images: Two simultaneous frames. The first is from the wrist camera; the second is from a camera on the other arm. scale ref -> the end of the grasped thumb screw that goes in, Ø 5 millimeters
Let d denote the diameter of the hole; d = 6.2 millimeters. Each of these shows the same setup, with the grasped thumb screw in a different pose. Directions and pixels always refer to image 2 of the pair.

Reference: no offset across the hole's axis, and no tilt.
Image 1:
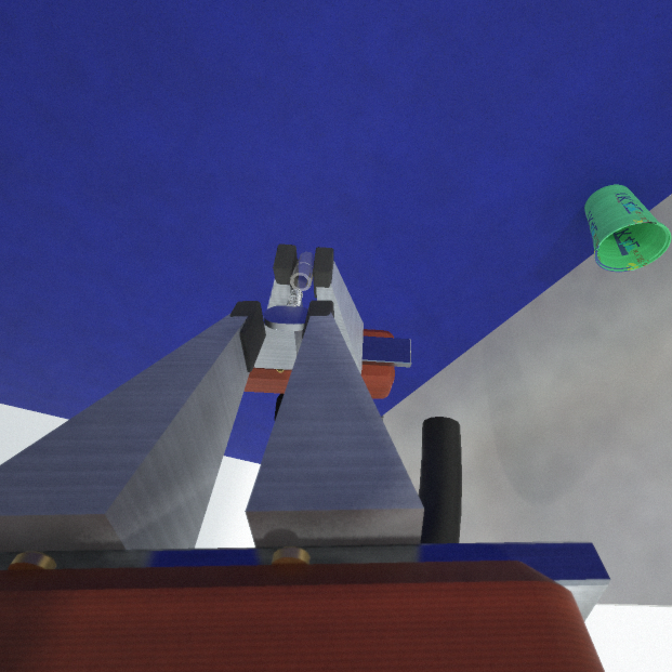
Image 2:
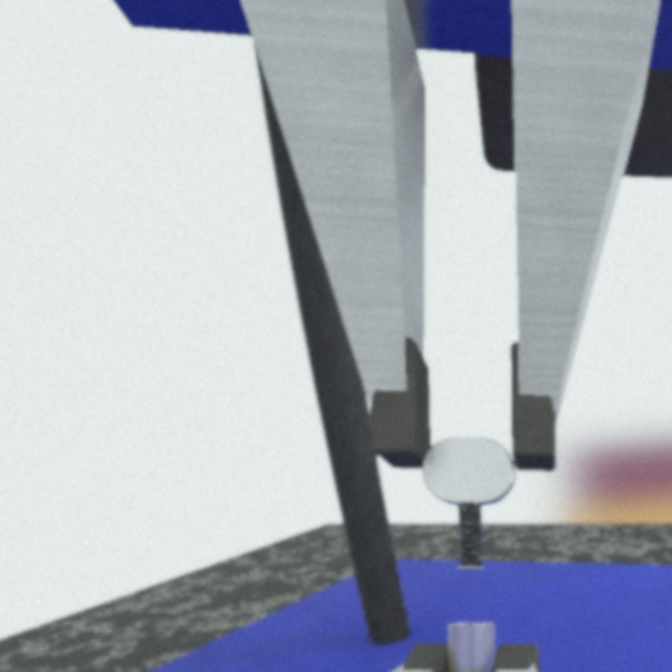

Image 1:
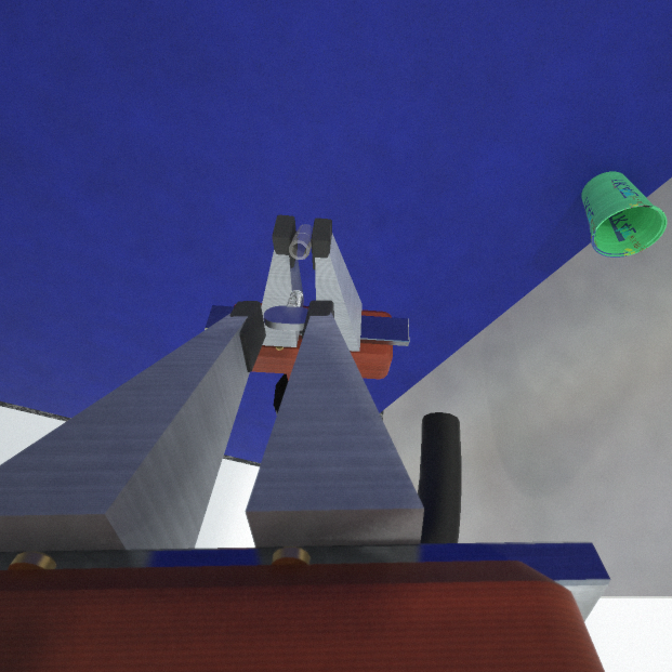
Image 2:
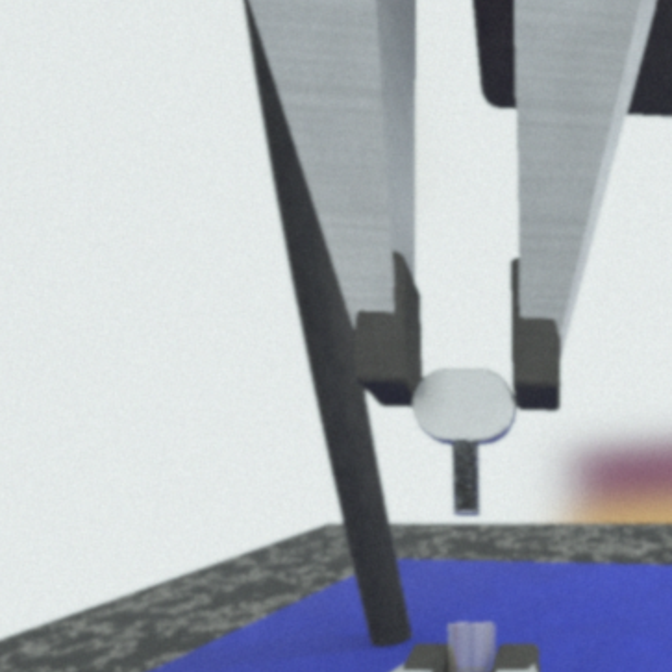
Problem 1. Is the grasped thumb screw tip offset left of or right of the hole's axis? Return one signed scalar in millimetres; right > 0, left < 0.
-1
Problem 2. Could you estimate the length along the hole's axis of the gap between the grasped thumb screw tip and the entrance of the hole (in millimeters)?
19

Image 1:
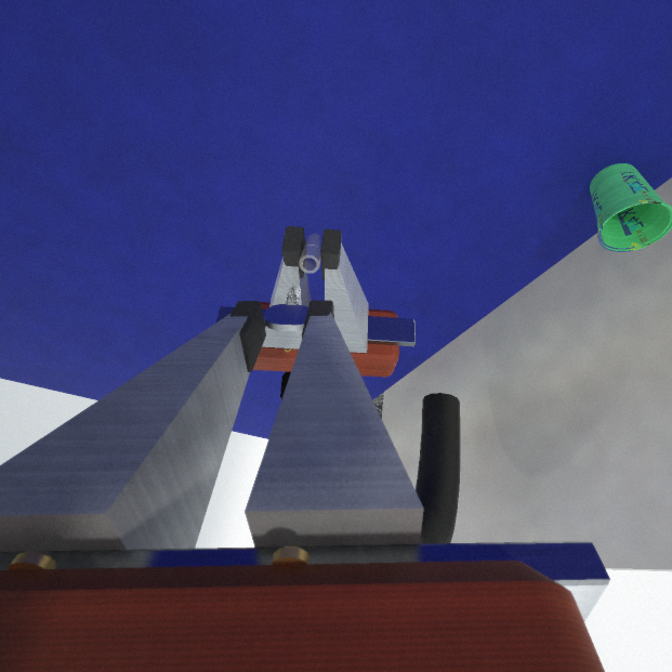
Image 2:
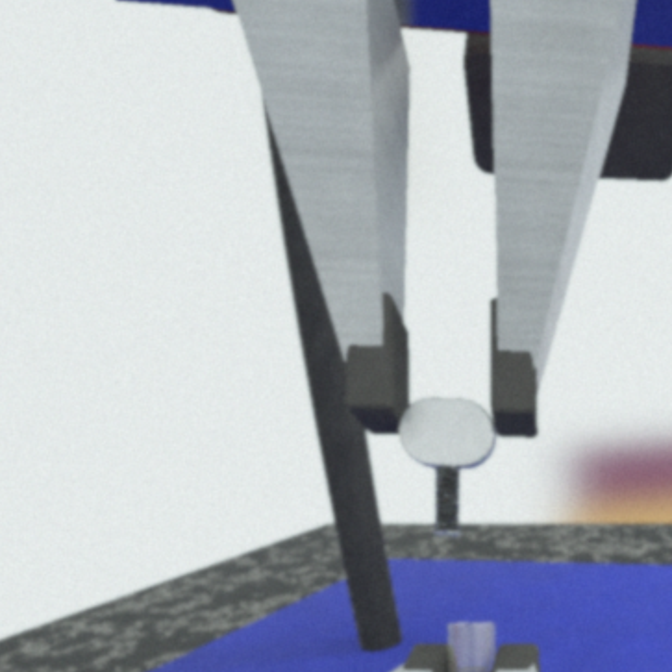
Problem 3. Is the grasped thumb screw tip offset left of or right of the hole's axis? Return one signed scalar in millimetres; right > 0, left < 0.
-4
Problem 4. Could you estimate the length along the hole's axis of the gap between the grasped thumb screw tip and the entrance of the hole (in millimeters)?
17
